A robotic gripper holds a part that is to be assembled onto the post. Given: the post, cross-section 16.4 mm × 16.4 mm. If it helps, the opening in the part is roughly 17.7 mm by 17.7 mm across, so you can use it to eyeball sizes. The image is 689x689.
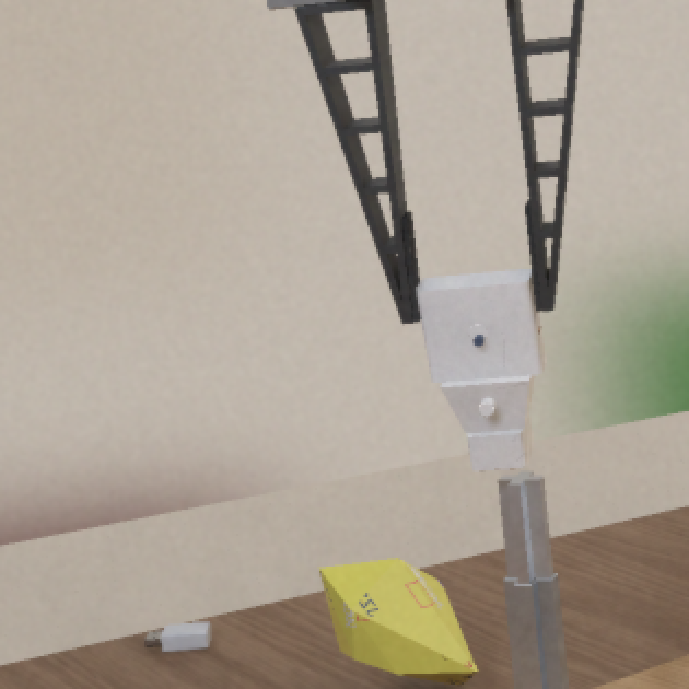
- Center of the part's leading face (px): [503, 456]
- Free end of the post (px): [520, 477]
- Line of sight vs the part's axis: 64°
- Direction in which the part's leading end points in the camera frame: [0.15, 0.96, 0.23]
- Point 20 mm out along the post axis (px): [515, 424]
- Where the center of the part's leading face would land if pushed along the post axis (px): [506, 484]
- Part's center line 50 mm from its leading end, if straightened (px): [490, 322]
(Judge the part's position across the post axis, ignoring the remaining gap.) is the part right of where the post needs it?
no
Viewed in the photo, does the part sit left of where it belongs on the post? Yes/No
Yes
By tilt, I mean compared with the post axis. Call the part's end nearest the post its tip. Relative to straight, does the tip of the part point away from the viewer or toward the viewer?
away
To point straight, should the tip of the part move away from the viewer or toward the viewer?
toward
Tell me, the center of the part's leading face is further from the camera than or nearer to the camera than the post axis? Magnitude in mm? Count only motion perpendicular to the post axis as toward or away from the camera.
Can't tell exactly from this view: somewhere between 15.0 mm nearer and 3.0 mm nearer. A closer look or another angle would help.
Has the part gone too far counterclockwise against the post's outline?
Yes
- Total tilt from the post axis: 10°
